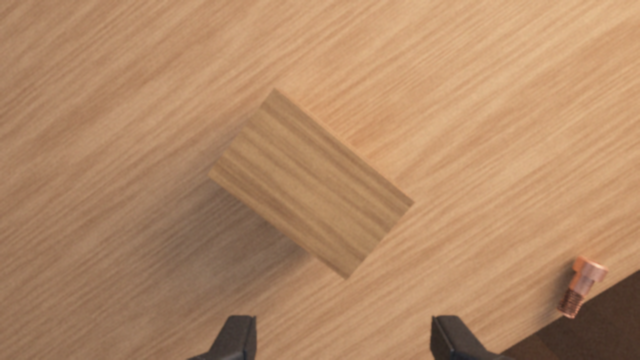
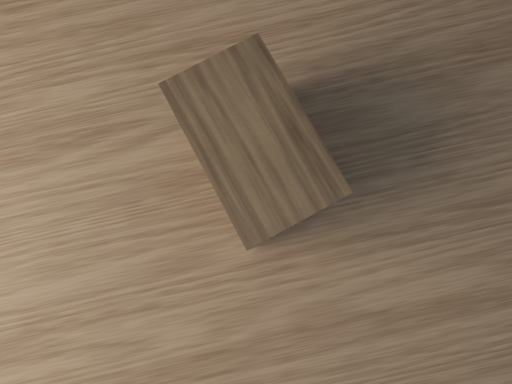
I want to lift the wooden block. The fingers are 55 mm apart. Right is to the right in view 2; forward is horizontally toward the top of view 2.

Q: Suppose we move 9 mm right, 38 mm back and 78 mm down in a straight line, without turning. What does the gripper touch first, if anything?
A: The wooden block
